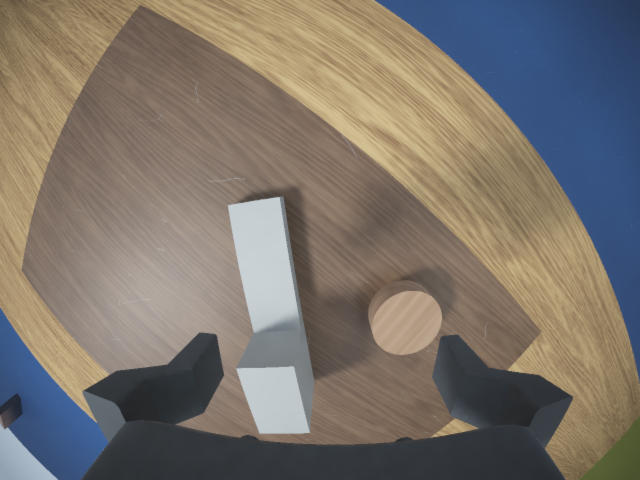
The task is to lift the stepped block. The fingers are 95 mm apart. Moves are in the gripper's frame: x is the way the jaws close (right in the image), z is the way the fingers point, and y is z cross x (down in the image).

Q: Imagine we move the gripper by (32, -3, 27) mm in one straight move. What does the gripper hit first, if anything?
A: Nothing

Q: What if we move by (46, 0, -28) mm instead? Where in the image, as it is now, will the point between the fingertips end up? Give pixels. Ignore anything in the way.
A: (456, 399)

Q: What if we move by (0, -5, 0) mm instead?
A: (328, 353)

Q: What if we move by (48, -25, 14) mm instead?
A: (435, 296)

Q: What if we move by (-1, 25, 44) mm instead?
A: (327, 354)

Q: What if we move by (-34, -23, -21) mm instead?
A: (225, 337)

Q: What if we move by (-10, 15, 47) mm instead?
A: (312, 337)

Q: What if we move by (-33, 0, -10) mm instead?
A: (247, 372)
